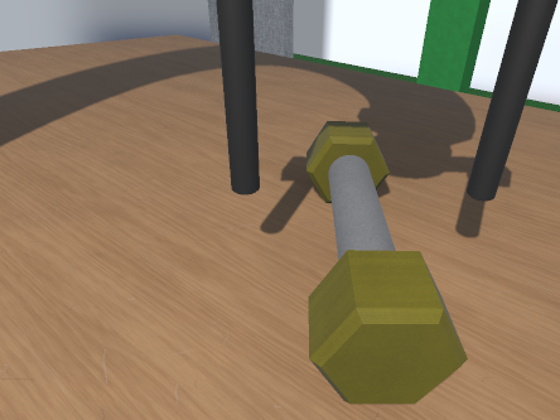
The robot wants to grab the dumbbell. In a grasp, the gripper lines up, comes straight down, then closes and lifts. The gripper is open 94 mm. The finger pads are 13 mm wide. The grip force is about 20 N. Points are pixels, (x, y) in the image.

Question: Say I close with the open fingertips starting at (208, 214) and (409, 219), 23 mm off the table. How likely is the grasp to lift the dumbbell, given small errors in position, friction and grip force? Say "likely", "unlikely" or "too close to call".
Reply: too close to call
